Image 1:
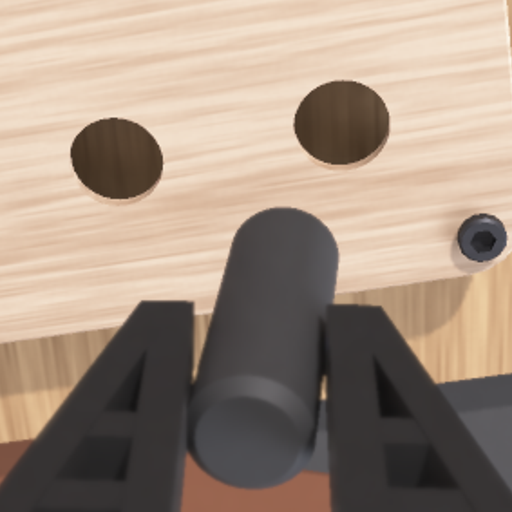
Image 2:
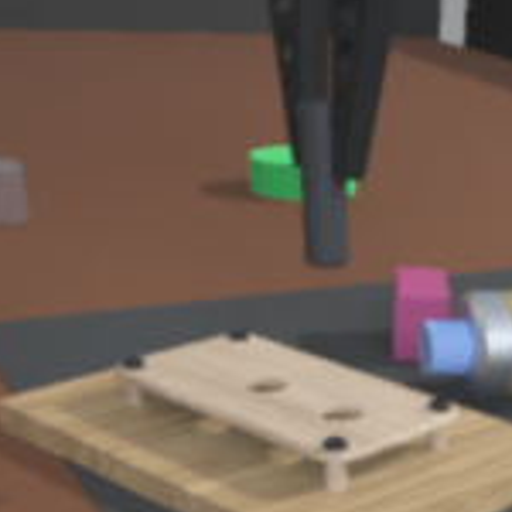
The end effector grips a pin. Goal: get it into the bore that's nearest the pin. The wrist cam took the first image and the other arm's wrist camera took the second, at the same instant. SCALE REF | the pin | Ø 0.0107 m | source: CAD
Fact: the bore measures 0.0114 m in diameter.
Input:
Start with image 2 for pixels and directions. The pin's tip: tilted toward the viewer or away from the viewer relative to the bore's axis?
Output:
Toward
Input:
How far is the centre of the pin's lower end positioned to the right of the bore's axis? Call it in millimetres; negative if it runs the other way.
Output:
-4
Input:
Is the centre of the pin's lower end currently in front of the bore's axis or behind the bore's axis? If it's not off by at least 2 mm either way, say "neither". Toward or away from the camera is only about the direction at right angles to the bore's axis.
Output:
Behind
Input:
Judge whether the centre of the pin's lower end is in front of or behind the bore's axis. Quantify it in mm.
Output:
6 mm behind
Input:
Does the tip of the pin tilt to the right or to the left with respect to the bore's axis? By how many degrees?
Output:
2° right
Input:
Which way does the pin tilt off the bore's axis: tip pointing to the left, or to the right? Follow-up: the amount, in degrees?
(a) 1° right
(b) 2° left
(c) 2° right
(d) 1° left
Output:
c
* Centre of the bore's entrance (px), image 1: (341, 126)
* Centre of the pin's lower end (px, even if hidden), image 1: (285, 252)
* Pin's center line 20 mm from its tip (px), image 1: (265, 350)
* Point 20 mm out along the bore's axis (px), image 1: (348, 197)
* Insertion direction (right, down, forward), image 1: [0.04, -0.52, 0.85]
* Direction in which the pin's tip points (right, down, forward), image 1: [0.13, -0.50, 0.86]
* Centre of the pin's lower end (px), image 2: (326, 264)
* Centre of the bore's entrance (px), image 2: (340, 412)
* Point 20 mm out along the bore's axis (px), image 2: (341, 332)
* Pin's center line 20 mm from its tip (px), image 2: (323, 172)
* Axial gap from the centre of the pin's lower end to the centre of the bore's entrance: 34 mm
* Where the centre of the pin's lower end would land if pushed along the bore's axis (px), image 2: (326, 404)
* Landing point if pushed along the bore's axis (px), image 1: (284, 122)
